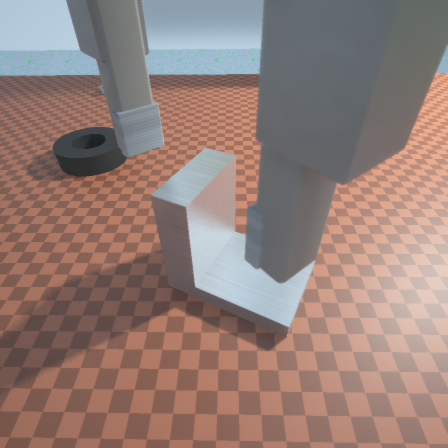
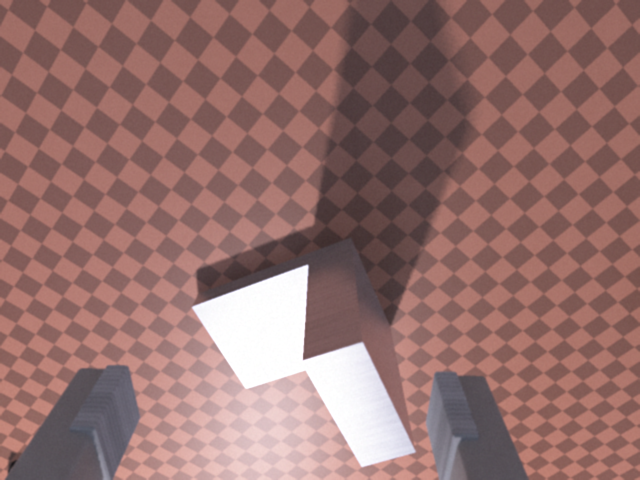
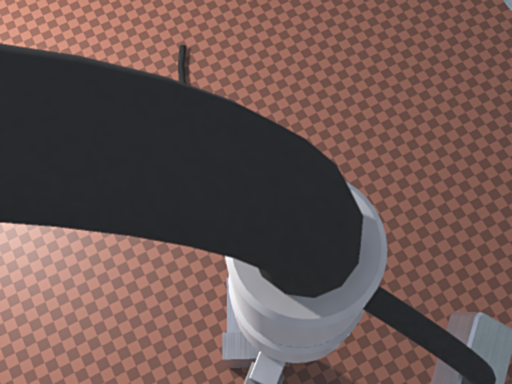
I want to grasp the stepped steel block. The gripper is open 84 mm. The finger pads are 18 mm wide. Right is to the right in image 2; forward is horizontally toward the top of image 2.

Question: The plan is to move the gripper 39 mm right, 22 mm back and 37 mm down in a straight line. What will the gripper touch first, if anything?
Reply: Nothing
